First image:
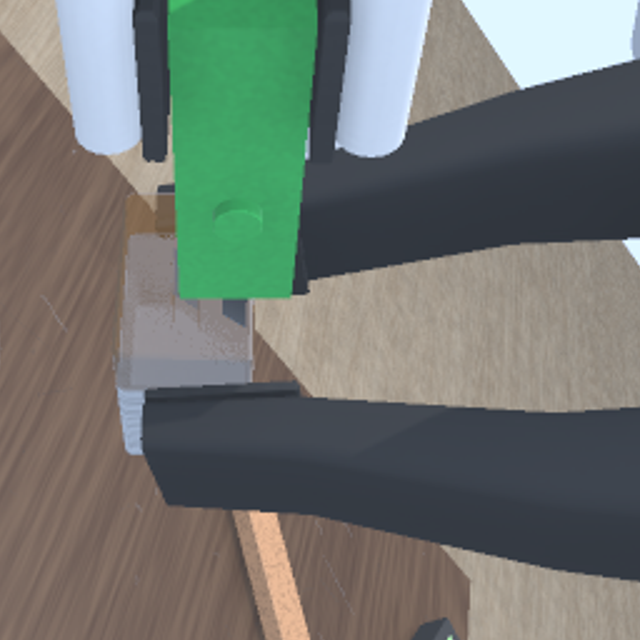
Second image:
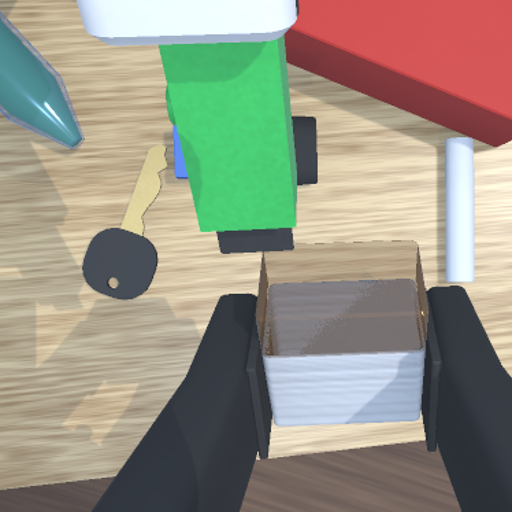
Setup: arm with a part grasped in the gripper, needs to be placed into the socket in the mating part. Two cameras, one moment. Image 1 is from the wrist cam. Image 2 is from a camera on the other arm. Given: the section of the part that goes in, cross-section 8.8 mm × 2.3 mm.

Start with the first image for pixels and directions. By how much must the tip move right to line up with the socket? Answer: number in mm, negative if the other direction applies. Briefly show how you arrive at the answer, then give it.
Tip at (233,292), socket at (186,271)
Gap along the axis ≈ 10.2 mm
Pushed straight in, it lands at (232,346)
Its miss has a component of 45.8 px right
Scale that way ≈ 9.1 px/mm
Offset = 45.8 / 9.1 = 5.0 mm
So: -5.0

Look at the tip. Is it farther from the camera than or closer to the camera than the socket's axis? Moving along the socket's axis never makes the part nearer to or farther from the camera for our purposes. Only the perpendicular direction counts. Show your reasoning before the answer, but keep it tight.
The first image: tip at (233,292), socket at (186,271)
The second image: tip at (258,246), socket at (341,276)
Let g be the gap along the axis, d the offset away from the first image's camera, and s the offset to the right in the first image
s ≈ 5.0 mm
In the first image it looks -2.3 mm out along the axis: 0.58 g + 0.81 d - 0.03 s = -2.3
In the second image it looks 4.1 mm out along the axis: 0.74 g + 0.01 d - 0.67 s = 4.1
Solving: g = 10.2 mm, d = -10.0 mm
So: closer
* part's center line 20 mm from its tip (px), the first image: (237,160)
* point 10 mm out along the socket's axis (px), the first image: (184,215)
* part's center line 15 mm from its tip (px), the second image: (241,137)
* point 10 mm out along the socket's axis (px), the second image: (338,217)
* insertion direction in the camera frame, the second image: [0.02, 0.74, 0.67]
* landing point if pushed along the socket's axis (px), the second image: (267,306)

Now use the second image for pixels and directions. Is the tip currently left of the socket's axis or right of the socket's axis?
left

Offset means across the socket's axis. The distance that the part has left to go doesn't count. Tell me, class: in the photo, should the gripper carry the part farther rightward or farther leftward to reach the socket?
It should carry it farther rightward.
